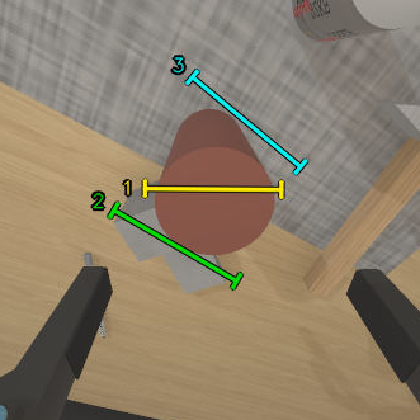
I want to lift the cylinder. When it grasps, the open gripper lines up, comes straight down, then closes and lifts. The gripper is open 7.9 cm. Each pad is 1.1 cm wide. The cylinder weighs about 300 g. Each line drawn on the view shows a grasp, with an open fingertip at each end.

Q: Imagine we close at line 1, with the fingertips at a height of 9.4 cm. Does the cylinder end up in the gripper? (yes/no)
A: yes
